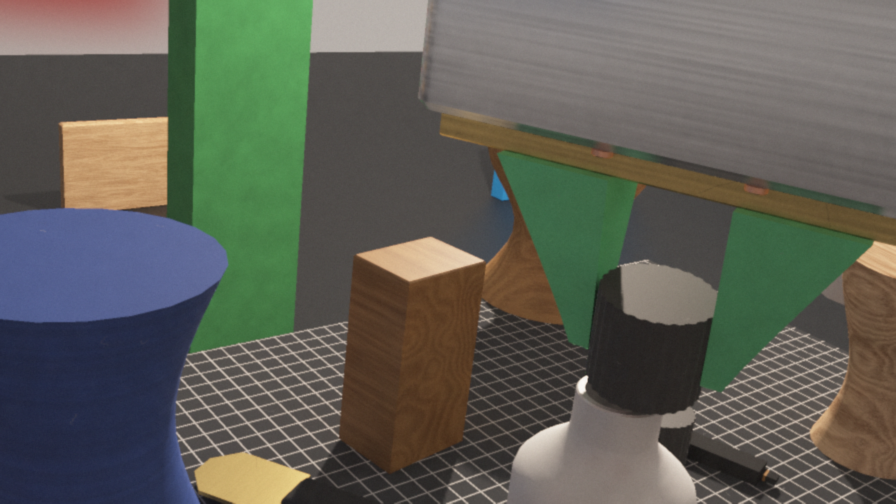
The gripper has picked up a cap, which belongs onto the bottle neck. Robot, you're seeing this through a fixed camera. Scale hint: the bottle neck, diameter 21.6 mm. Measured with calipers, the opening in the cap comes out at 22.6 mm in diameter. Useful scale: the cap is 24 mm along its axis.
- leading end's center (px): (642, 379)
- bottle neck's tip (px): (621, 393)
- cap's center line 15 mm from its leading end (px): (652, 327)
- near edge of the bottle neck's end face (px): (616, 413)
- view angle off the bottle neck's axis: 62.9°
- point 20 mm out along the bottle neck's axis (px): (635, 318)
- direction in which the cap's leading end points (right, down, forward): [-0.07, 0.88, 0.47]
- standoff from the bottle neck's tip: 3.8 mm
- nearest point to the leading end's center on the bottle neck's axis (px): (623, 379)
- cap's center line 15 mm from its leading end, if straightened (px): (654, 323)
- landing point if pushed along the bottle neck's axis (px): (639, 393)
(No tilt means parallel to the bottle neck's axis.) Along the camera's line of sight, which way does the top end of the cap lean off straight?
Toward the camera
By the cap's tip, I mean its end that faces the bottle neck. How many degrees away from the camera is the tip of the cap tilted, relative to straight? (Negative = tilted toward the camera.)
7.7°
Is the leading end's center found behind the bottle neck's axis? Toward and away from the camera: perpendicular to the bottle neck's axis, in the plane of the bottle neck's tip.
yes
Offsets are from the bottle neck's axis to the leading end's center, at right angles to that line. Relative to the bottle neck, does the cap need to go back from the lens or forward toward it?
Forward toward the lens, 2.2 mm.
